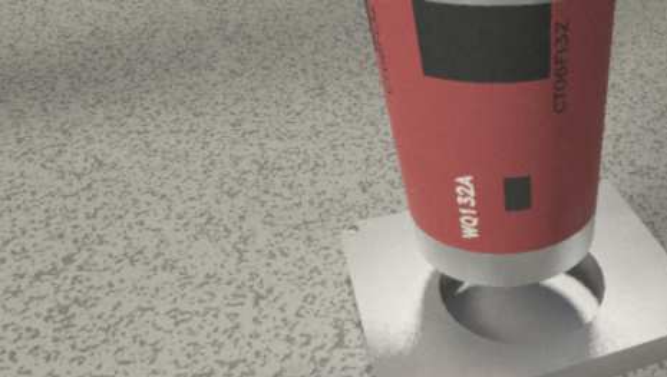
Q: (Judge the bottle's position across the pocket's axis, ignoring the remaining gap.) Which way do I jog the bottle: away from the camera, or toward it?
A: toward
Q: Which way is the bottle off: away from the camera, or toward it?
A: away
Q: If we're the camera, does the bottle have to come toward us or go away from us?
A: toward us
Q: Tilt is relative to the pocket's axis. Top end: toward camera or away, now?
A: away
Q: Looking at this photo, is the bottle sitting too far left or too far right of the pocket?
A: It's sitting too far left.
